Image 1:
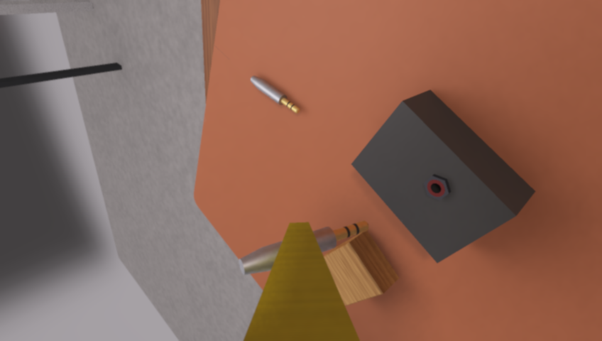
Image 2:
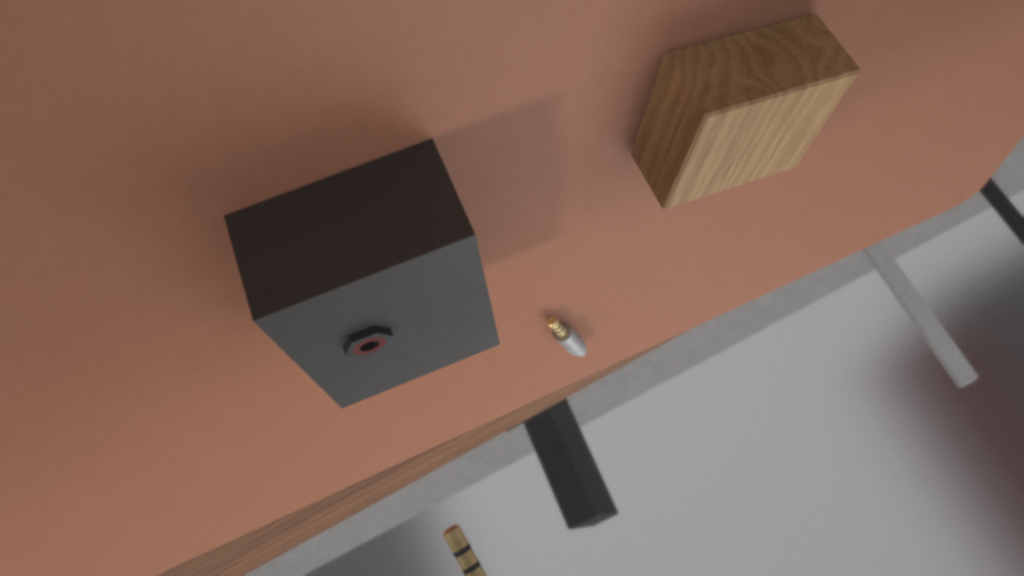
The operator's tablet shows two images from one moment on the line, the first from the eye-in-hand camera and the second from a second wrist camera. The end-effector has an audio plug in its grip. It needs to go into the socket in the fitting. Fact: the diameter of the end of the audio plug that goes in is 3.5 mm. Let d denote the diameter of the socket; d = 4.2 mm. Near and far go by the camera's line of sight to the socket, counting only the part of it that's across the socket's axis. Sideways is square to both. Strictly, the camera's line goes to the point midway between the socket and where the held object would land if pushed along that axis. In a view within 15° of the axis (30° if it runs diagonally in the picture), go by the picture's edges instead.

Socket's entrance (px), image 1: (435, 188)
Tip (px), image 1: (366, 225)
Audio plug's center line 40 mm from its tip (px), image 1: (251, 263)
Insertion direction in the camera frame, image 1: [0.70, -0.33, 0.63]
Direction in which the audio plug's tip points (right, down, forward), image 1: [0.88, -0.20, 0.43]
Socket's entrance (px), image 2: (369, 345)
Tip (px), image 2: (449, 527)
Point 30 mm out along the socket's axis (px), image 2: (417, 485)
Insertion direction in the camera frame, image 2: [-0.38, -0.83, 0.40]
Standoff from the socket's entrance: 39 mm
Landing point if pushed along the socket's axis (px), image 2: (385, 348)
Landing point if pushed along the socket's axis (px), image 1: (423, 183)
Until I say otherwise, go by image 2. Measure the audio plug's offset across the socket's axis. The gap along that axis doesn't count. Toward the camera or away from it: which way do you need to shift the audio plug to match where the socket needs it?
Toward
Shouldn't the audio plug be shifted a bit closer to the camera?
Yes
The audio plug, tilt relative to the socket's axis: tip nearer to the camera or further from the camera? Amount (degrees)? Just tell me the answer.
Nearer, 14°
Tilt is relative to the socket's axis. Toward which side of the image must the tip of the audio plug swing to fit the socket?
Right
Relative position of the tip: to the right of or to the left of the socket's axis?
Right
